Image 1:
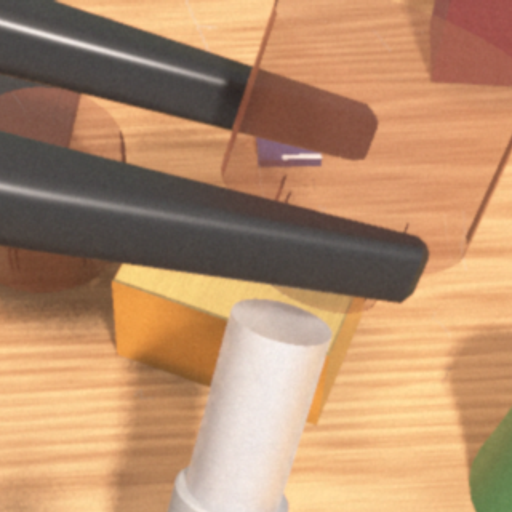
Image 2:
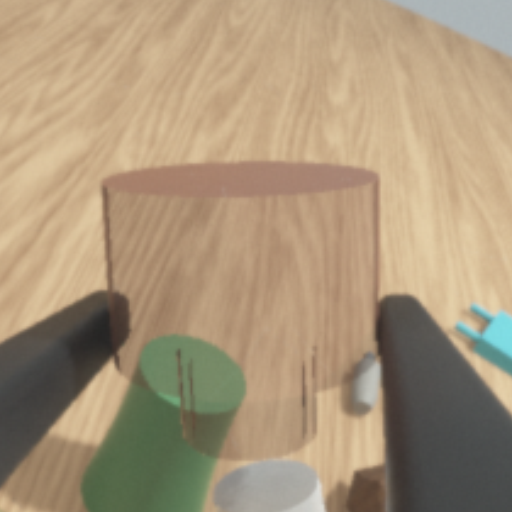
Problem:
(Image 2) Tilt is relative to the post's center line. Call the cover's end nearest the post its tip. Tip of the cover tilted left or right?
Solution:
Left

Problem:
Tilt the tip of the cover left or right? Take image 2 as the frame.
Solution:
Right

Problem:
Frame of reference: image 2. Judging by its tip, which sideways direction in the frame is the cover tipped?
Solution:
Left

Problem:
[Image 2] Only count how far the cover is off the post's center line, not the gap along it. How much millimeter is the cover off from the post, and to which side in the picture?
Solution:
0.7 mm to the left

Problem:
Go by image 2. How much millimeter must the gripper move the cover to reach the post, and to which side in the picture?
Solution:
0.7 mm to the right

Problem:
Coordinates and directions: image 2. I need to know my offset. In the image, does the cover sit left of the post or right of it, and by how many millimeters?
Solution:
Left of it, 0.7 mm

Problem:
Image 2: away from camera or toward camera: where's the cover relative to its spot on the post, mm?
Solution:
away from camera, 4.6 mm

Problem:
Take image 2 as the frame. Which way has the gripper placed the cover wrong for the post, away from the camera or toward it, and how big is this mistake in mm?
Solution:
Away from the camera, 4.6 mm.
